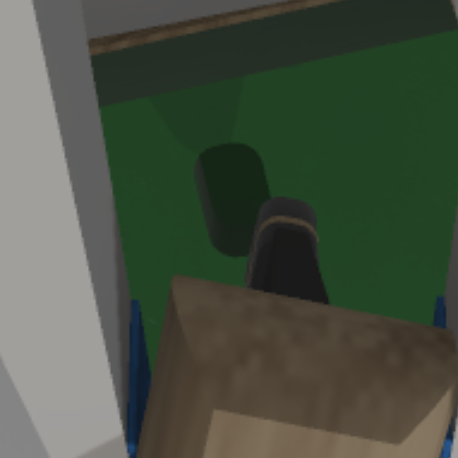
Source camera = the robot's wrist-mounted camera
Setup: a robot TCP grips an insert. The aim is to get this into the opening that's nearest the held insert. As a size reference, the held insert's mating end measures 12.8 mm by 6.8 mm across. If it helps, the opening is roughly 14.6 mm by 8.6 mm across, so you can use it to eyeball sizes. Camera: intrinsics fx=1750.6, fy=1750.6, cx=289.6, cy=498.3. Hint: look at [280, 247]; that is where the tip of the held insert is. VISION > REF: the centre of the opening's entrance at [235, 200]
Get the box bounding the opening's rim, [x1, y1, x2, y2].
[193, 142, 277, 257]
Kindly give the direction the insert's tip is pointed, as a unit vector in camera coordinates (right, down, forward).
[-0.01, -0.49, 0.87]
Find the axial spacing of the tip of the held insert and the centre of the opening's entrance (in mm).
10.7
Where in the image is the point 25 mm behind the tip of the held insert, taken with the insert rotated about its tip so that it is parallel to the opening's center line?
[280, 333]
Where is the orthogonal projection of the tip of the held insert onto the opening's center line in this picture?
[233, 232]
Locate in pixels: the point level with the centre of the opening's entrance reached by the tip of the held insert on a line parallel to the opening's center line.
[280, 215]
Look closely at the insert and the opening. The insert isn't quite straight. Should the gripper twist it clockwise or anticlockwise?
anticlockwise
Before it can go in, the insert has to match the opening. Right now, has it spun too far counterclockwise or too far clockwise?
clockwise
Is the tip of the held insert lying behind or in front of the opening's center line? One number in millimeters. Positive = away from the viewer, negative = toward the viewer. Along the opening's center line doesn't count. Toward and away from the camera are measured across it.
1.7
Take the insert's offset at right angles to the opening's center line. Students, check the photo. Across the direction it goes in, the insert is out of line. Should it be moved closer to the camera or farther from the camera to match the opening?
Closer
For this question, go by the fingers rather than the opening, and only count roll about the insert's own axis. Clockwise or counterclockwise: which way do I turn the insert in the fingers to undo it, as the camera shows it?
counterclockwise
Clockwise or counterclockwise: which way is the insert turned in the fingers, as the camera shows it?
clockwise
